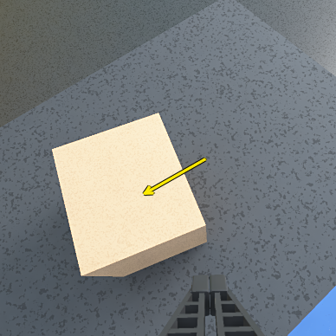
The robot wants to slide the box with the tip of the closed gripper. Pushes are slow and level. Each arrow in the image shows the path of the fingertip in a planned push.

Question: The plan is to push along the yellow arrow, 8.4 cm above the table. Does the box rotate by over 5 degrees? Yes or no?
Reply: Yes
